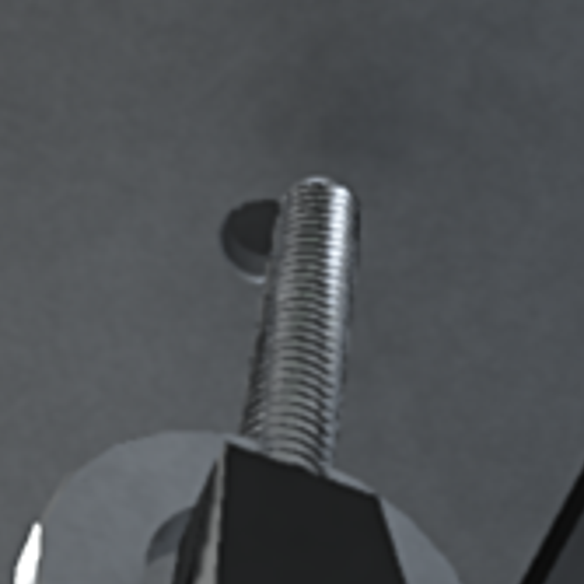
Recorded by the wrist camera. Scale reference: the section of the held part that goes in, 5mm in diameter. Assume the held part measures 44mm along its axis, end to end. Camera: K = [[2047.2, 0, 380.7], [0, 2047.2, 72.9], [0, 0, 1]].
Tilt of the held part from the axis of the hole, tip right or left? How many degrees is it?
1° right
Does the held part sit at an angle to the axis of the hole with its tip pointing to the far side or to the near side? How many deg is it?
4° to the near side
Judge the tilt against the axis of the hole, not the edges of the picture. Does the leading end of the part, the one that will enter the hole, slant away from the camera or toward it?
toward
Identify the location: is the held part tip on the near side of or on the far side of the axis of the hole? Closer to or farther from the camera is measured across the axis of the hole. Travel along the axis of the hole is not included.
near side
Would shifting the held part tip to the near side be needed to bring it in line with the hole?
no
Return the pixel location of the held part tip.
x=321, y=212
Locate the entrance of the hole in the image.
x=266, y=241
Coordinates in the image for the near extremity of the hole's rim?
x=271, y=202
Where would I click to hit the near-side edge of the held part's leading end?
x=326, y=176
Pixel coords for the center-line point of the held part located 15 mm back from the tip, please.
x=297, y=365
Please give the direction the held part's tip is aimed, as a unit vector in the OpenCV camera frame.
[0.05, -0.46, 0.89]
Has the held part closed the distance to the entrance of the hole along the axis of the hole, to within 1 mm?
no
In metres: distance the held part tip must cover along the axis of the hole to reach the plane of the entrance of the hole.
0.004 m
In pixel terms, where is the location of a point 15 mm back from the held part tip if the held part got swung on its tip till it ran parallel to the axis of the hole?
x=306, y=347
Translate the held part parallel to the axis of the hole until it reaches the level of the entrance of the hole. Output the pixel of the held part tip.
x=324, y=177
